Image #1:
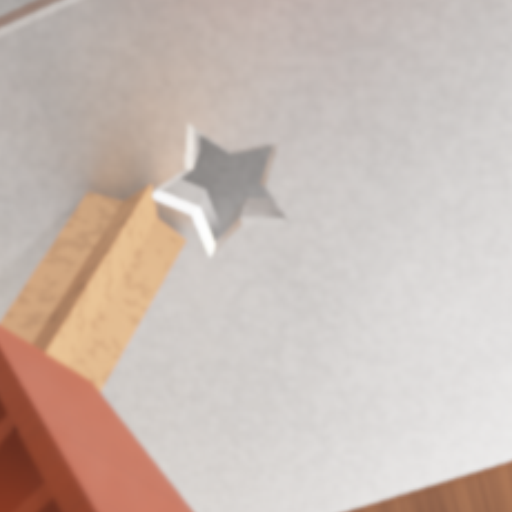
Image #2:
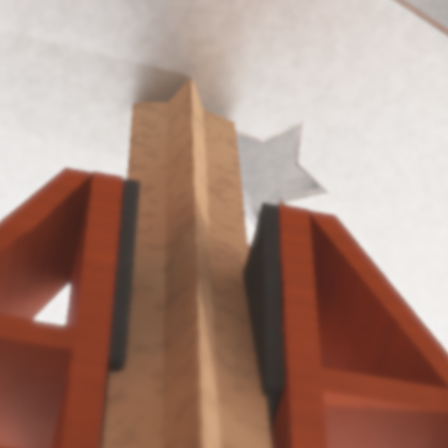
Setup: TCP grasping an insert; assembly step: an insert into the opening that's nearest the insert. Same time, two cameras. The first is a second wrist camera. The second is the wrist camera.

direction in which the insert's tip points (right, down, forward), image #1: [0.30, -0.56, 0.77]
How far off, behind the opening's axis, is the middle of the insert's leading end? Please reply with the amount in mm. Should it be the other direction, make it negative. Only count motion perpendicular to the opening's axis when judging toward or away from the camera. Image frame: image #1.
5.4
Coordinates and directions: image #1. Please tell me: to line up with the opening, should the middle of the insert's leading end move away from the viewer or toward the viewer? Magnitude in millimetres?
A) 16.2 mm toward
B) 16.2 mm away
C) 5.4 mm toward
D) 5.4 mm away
C
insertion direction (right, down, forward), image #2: [-0.01, -0.37, 0.93]
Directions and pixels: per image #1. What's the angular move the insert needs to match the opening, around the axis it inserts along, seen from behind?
23.0 degrees clockwise
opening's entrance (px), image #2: [261, 175]
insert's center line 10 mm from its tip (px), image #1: [91, 294]
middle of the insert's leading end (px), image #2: [180, 128]
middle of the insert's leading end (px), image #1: [131, 230]
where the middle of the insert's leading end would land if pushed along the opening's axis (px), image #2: [180, 125]
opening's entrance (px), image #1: [223, 189]
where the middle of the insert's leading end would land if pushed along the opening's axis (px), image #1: [132, 226]
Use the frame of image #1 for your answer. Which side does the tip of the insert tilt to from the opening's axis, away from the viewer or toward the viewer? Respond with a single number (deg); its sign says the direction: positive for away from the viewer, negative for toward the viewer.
0.5
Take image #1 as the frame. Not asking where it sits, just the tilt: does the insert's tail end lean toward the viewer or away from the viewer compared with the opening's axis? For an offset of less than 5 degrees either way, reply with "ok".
ok
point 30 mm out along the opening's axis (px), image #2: [287, 378]
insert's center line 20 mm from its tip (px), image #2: [181, 222]
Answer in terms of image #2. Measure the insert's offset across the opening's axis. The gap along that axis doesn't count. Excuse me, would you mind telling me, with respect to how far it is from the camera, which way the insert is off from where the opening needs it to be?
Too near the camera
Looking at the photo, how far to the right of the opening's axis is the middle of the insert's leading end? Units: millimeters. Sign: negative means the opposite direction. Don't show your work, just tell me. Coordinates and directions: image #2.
-5.9
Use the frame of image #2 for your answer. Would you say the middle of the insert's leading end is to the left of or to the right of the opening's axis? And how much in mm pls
5.9 mm left
